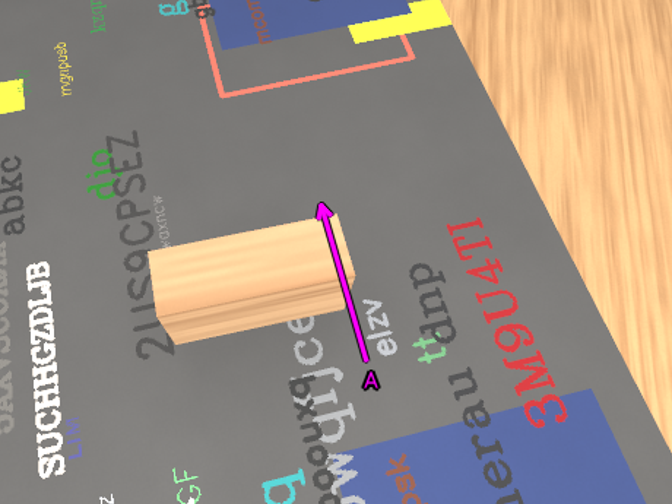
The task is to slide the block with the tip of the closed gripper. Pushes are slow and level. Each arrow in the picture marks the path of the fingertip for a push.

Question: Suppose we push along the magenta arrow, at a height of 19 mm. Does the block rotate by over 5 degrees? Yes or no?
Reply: Yes

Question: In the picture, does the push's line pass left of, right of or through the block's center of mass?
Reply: Right of it

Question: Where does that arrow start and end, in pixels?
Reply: From (366, 360) to (321, 205)
